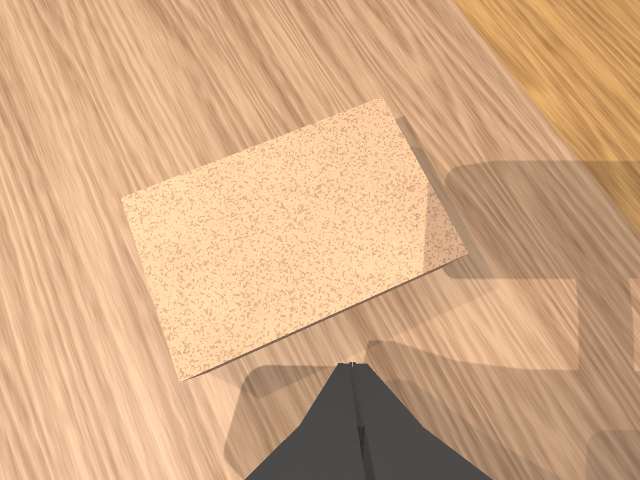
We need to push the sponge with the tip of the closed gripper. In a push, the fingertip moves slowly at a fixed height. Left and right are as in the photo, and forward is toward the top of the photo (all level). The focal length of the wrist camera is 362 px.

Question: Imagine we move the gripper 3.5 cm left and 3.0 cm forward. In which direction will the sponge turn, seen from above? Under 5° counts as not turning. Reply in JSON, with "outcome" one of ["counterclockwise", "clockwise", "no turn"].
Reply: {"outcome": "clockwise"}

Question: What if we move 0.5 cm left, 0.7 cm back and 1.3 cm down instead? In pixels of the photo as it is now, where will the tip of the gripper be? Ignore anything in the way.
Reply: (334, 394)

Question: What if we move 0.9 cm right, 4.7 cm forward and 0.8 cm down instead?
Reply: (371, 238)
